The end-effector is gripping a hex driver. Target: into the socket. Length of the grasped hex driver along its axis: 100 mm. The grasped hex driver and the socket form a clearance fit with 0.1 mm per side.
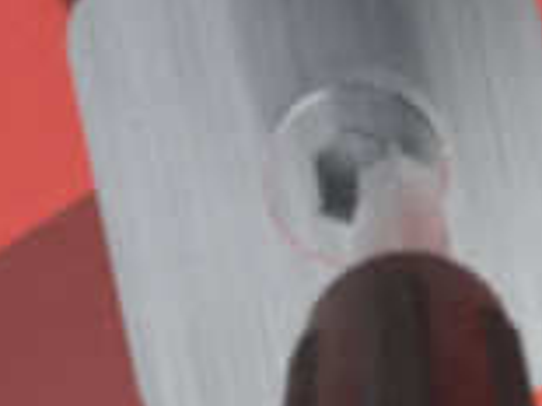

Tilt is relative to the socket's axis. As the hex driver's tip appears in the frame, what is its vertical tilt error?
Tip tilted up

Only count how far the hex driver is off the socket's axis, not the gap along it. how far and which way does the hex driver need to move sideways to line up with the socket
4.3 mm left

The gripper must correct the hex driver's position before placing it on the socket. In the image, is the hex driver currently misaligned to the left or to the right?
To the right

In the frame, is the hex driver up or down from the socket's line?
It's down from the line in the frame.

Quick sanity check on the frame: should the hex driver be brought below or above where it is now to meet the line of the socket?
Above

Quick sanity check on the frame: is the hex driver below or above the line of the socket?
Below

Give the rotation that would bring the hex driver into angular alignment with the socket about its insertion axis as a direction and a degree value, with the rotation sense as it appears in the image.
anticlockwise 11.3 deg
